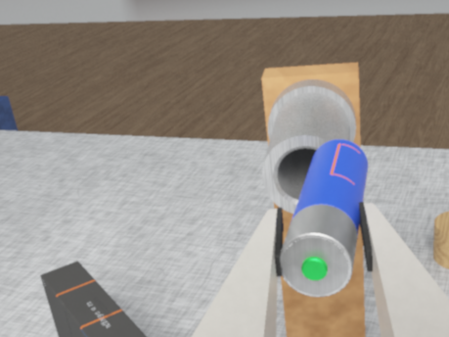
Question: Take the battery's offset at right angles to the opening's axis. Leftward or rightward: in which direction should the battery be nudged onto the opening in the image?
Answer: Leftward
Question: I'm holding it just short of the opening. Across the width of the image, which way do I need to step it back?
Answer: To the left.
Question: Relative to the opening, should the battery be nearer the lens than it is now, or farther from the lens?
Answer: Farther
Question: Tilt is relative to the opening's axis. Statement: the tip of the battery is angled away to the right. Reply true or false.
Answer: true
